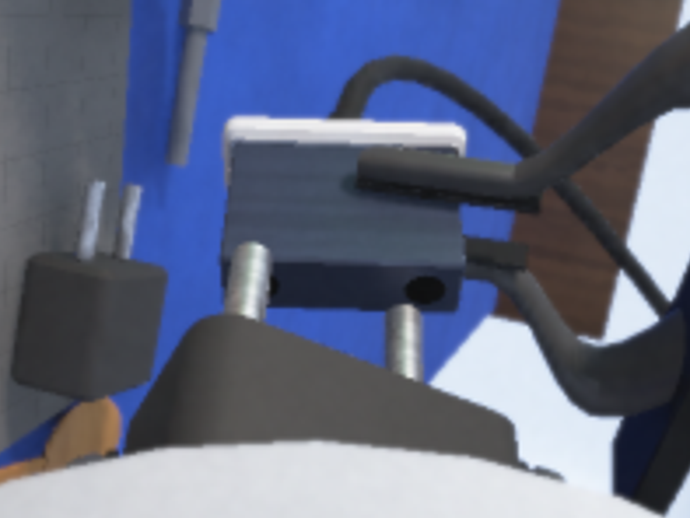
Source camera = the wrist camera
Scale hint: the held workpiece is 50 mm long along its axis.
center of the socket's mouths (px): (341, 287)
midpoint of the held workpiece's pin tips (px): (329, 285)
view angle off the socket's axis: 47°
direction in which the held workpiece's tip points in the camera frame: [0.04, -0.73, 0.68]
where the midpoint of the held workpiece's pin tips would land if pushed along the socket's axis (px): (330, 279)
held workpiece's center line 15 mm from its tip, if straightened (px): (327, 392)
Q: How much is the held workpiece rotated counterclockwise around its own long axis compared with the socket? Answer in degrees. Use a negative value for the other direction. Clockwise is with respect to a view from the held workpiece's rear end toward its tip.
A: -26
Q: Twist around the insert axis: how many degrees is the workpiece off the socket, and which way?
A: 26°, clockwise
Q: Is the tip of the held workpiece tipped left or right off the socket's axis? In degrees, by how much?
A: 2° right
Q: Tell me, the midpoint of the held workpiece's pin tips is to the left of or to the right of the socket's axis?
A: left
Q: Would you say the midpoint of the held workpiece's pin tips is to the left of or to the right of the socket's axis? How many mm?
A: 1.3 mm left
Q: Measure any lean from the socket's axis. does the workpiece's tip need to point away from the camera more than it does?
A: no
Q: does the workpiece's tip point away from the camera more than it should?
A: yes
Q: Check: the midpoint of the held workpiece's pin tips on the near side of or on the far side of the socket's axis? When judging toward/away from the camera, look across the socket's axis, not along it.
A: near side
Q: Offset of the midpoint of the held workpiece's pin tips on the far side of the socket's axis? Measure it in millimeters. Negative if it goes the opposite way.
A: -1.3
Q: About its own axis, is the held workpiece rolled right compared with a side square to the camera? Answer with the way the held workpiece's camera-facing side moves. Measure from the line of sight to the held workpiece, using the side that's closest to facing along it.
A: yes
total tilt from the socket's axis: 3°
